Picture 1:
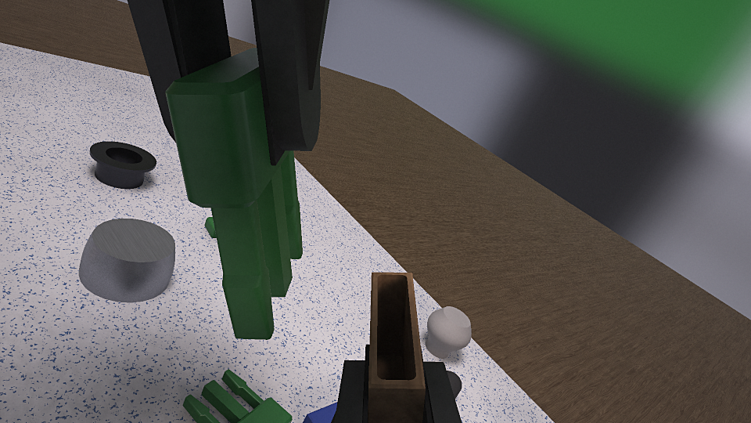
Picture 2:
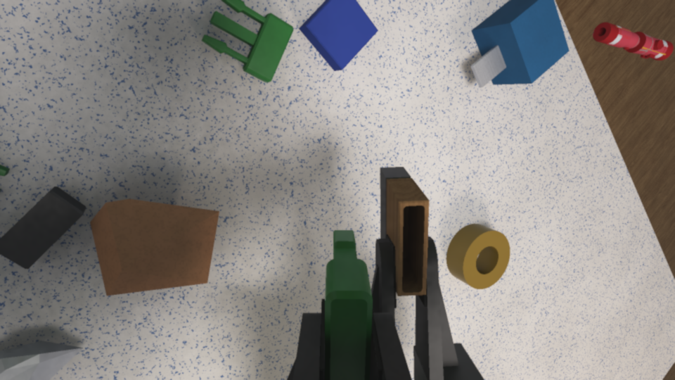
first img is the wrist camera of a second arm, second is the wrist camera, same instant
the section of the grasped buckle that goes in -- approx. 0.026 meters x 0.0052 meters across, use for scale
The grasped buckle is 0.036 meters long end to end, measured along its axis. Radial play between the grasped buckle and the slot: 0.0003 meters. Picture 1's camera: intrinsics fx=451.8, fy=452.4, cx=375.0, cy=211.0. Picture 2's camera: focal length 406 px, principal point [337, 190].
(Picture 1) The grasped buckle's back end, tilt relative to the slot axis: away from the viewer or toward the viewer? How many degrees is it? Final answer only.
1° away
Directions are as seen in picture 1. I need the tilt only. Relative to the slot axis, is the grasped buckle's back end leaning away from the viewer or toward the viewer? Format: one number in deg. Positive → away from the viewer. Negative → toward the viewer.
1
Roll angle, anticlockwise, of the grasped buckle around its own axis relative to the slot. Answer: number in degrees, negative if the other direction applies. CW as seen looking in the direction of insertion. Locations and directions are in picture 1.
-3
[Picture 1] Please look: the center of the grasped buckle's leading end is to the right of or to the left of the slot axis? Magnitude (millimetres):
20.0 mm left
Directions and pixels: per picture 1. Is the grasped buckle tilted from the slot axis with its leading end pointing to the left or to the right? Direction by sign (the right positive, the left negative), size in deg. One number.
1
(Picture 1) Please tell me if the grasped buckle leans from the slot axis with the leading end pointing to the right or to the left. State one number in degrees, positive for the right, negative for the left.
1
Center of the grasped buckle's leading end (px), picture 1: [273, 289]
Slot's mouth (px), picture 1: [394, 319]
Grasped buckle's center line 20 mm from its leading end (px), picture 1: [258, 175]
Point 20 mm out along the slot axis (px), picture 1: [398, 217]
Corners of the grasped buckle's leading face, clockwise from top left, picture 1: [275, 251], [303, 251], [270, 339], [233, 338]
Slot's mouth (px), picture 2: [413, 250]
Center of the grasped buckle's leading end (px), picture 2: [342, 271]
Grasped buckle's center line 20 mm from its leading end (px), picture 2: [345, 316]
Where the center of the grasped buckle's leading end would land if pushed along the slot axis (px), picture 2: [341, 258]
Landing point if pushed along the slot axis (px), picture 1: [277, 323]
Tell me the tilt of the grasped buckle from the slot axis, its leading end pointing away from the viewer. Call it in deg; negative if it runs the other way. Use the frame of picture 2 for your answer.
1
